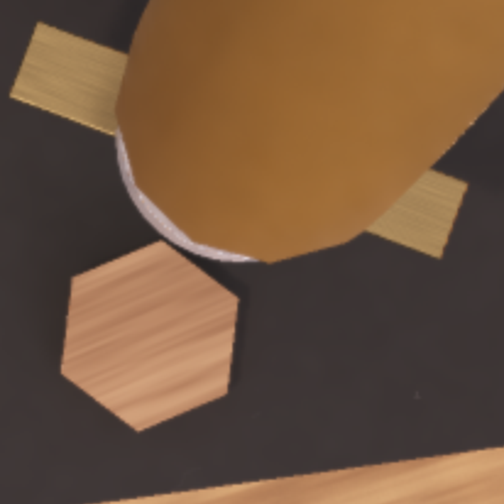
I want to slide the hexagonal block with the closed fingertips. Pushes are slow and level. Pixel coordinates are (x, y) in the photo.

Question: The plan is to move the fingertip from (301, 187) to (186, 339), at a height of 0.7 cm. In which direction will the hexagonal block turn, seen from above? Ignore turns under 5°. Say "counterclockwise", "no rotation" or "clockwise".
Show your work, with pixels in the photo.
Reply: In the photo, it goes mostly down.
The center of mass is at (148, 335).
The push's line passes right of the center of mass.
Pushing down, right of the center of mass, turns it clockwise.
Answer: clockwise
